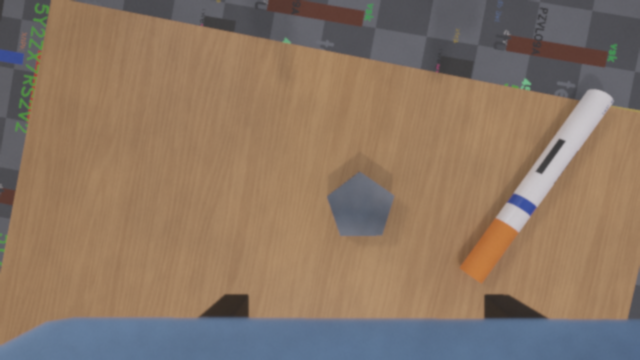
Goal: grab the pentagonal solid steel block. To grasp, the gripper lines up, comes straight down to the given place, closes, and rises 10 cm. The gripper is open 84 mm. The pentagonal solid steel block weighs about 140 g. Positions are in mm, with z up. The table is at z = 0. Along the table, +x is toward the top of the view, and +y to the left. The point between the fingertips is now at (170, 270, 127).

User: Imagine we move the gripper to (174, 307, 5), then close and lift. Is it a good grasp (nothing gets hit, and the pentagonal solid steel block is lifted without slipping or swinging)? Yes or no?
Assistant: No

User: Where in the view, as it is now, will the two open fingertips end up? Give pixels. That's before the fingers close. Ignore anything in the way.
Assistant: (233, 242) and (359, 242)
